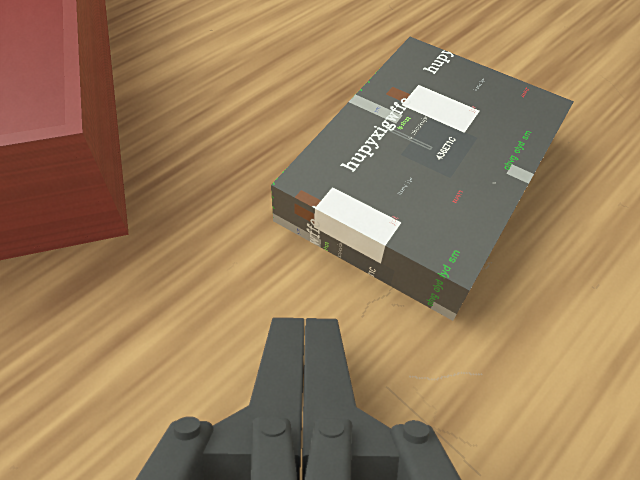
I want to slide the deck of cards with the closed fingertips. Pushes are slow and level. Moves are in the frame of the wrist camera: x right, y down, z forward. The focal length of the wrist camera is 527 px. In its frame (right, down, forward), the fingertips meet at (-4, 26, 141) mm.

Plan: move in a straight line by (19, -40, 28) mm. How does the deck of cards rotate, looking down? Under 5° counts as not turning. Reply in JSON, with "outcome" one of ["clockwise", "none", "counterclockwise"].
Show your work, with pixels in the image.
The push goes from (304, 338) to (366, 197).
In the image, it goes mostly up.
The center of mass is at (428, 159).
The push's line passes left of the center of mass.
Pushing up, left of the center of mass, turns it clockwise.
Answer: {"outcome": "clockwise"}

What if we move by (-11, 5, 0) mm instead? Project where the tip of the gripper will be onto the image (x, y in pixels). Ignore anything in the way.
(262, 356)
